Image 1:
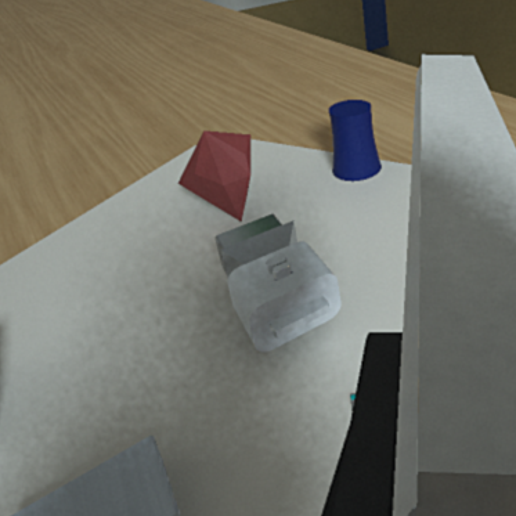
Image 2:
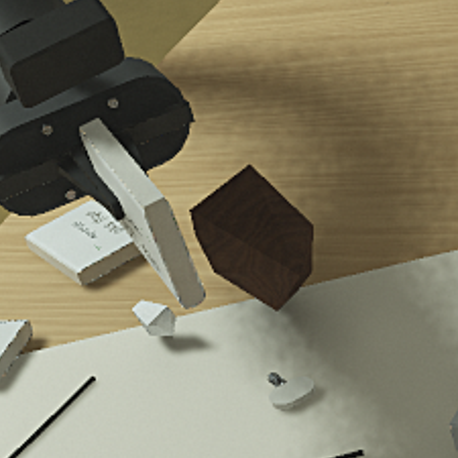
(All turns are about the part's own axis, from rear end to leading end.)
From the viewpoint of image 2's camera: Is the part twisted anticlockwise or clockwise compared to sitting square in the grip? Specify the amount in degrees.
anticlockwise, 4.1°
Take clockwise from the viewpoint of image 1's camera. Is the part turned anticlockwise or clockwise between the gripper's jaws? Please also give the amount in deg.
clockwise, 4.1°
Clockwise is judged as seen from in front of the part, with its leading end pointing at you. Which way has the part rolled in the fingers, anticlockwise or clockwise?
anticlockwise
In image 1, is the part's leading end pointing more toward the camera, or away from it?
away
